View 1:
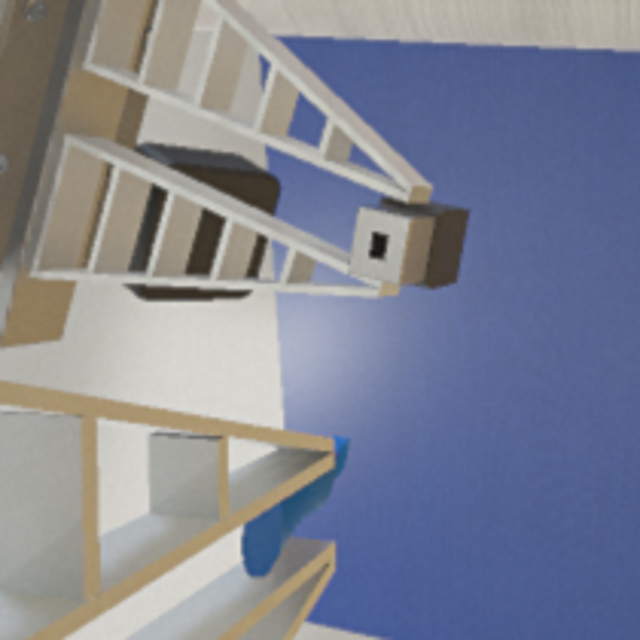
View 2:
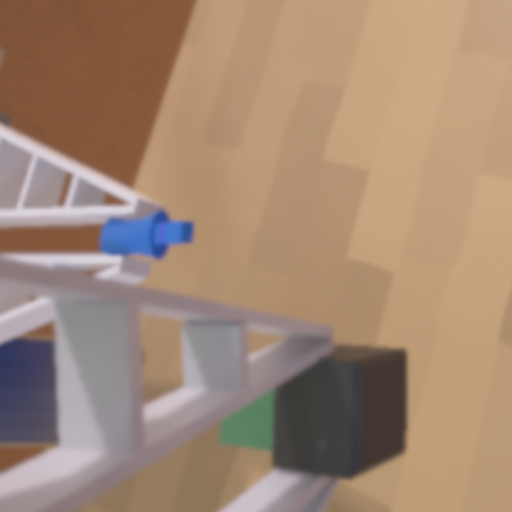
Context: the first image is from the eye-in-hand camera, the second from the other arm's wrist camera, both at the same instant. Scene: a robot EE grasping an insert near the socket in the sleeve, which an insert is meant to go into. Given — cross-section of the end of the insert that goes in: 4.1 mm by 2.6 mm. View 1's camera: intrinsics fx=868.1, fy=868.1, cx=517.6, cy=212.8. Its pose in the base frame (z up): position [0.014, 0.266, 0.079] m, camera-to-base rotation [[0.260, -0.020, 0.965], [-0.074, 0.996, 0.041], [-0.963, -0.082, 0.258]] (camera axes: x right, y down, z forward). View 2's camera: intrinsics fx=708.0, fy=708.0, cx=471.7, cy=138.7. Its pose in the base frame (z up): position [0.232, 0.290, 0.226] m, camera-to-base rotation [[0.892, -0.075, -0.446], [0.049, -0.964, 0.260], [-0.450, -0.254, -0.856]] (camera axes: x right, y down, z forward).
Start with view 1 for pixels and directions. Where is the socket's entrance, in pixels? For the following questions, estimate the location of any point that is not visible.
[378, 246]

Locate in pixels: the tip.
[339, 450]

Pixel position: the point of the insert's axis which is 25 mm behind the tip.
[277, 517]

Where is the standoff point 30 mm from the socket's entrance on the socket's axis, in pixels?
[283, 258]

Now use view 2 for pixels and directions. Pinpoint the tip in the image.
[187, 231]

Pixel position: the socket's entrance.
[244, 394]

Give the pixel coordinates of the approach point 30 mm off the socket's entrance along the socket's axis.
[109, 379]

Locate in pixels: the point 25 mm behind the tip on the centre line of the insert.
[122, 238]

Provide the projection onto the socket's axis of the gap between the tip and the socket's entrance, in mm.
27 mm

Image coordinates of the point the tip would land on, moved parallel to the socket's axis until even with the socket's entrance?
[299, 229]

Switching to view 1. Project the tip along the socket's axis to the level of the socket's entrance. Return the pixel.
[414, 406]

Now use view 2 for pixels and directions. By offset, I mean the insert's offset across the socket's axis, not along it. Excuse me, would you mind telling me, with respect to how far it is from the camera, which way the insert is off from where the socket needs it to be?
Too far from the camera

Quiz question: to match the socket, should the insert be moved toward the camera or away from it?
Toward it

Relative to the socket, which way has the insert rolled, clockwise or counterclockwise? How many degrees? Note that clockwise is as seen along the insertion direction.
Hard to tell from this view: somewhere between 22° clockwise and 9° counterclockwise. A closer look or another angle would help.

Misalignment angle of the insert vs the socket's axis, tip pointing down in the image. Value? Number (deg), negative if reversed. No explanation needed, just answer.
-1

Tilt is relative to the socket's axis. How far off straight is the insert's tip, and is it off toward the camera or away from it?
12°, toward the camera

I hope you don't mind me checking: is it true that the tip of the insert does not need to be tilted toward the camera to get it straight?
Yes

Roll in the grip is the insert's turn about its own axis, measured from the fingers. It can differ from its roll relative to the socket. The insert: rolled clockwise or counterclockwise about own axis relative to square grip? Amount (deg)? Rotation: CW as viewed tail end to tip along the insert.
Hard to tell from this view: somewhere between 34° clockwise and 4° clockwise. I'd look again from closer, or from another side.
